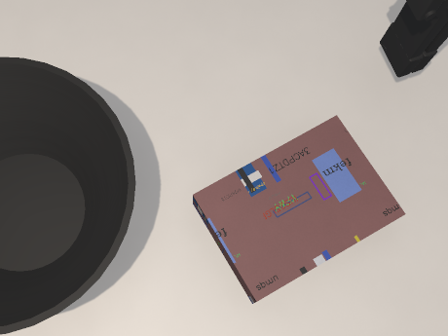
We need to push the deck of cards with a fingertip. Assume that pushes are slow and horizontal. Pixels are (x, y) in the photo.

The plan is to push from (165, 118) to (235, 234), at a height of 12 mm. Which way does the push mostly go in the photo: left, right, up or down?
down

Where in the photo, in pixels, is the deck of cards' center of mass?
(294, 208)

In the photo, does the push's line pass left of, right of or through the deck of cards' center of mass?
Left of it

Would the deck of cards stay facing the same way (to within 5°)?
No.
